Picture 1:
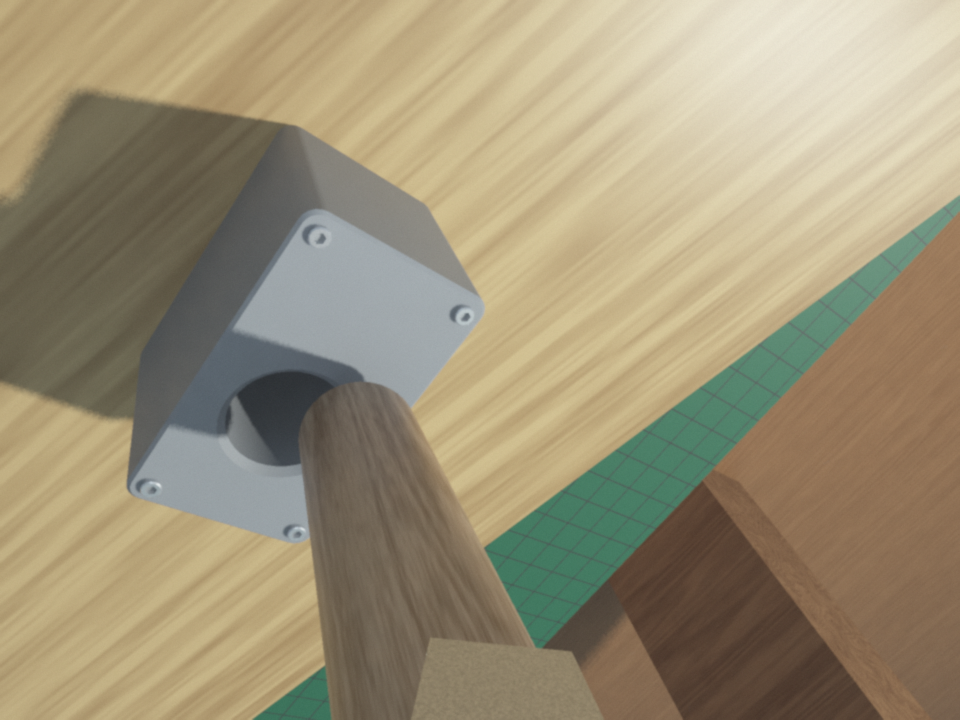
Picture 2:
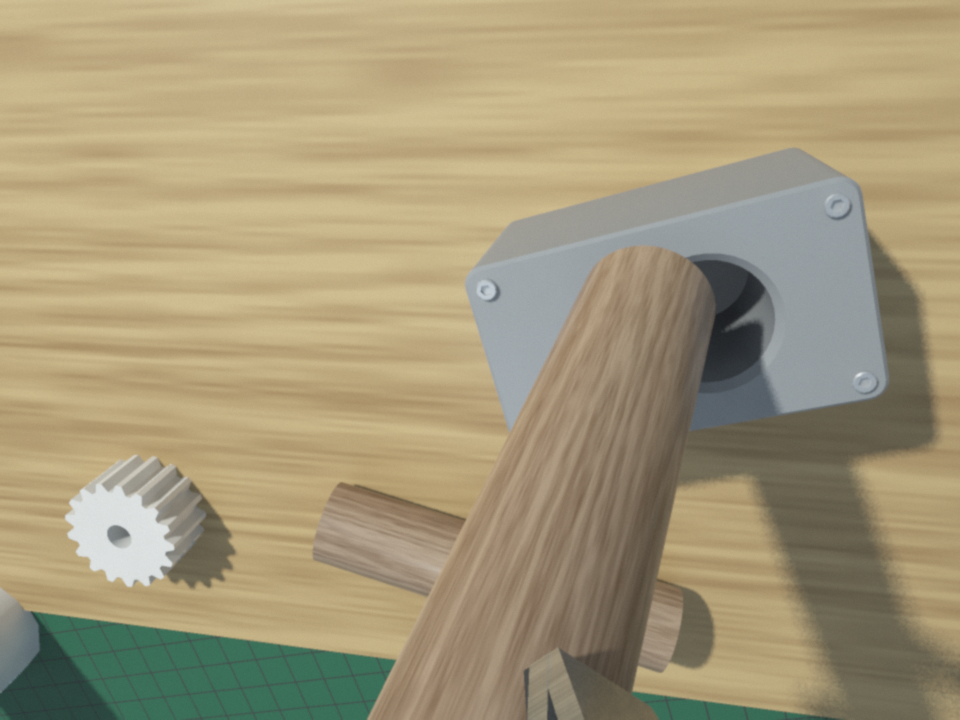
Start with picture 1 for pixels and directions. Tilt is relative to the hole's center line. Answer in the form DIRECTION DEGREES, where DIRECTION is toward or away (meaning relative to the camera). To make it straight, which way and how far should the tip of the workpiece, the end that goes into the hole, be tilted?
toward 17
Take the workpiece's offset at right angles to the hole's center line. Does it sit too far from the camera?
No.
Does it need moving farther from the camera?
Yes.
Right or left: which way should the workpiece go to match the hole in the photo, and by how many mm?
Left, 16 mm
